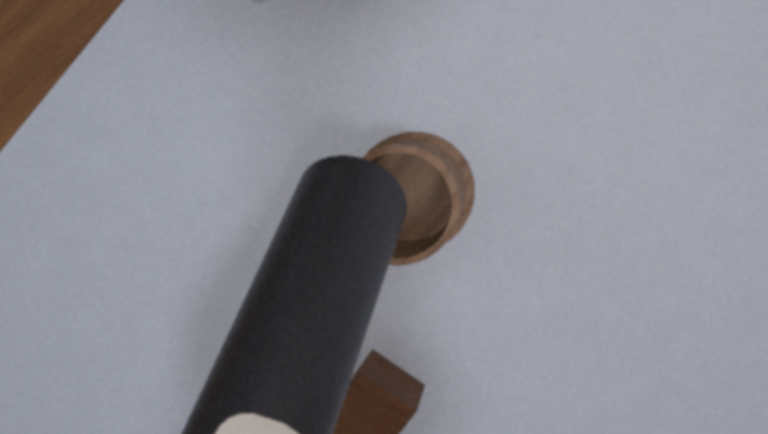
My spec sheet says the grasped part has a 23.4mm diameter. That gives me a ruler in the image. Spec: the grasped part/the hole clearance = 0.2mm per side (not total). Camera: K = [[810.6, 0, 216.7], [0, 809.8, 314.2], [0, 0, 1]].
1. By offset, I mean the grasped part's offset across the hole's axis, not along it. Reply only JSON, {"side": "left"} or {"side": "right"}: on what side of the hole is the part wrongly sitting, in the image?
{"side": "left"}

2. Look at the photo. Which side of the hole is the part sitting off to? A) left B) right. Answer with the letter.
A

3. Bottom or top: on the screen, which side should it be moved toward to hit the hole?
bottom

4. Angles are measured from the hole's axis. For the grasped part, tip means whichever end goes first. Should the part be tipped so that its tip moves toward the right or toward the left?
Its tip should move toward the left.

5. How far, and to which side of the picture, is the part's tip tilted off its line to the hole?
5° to the right

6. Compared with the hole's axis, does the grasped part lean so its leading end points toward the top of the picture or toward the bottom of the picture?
up

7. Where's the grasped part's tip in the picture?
(351, 199)

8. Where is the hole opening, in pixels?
(397, 206)

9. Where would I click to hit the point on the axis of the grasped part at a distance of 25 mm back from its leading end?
(317, 284)

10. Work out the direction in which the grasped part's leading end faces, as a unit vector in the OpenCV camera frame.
[0.36, -0.73, 0.58]

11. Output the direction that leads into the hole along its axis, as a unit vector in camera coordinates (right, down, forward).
[0.33, -0.24, 0.91]

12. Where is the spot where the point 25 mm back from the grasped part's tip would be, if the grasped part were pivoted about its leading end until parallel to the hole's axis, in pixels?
(326, 214)

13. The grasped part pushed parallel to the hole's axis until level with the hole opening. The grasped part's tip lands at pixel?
(363, 192)
